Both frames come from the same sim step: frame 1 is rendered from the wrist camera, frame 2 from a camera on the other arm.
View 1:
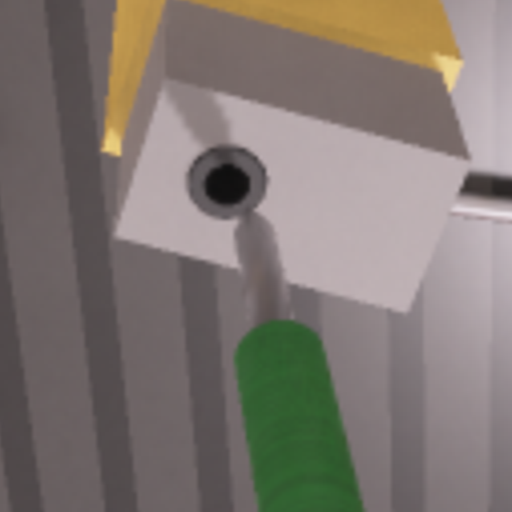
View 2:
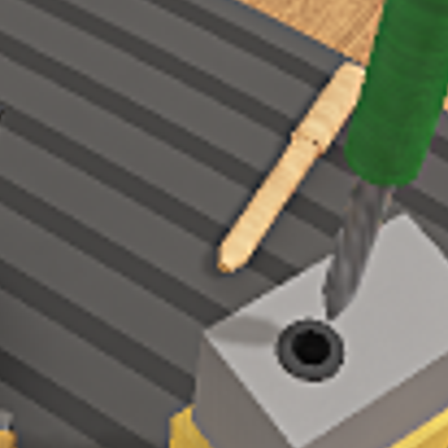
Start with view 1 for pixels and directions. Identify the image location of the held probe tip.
(249, 208)
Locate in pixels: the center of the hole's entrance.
(227, 185)
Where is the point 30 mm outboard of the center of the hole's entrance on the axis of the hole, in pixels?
(232, 294)
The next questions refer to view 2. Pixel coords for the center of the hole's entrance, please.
(311, 347)
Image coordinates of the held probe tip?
(330, 320)
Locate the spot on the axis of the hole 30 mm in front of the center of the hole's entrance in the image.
(341, 239)
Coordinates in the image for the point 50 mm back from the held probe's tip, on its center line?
(402, 95)
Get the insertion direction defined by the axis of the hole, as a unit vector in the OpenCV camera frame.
[-0.01, 0.39, 0.92]
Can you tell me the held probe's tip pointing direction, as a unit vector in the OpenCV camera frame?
[-0.05, 0.44, 0.90]
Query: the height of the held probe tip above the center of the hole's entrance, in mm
5.6 mm
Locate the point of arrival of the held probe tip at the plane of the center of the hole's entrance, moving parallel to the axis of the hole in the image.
(324, 338)
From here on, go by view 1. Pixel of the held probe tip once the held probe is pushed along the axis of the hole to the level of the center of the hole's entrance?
(247, 189)
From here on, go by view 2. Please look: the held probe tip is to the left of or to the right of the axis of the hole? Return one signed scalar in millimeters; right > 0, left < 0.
1.6
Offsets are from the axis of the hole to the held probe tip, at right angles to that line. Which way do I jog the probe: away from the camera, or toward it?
toward
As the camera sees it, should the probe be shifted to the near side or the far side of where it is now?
the near side
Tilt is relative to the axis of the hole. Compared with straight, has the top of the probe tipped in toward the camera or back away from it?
It has tipped 3 degrees back away from the camera.
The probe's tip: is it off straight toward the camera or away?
Toward, by 3°.
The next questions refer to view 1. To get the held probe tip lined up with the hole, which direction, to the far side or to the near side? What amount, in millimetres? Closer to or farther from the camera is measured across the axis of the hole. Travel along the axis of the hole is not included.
near side, 0.8 mm
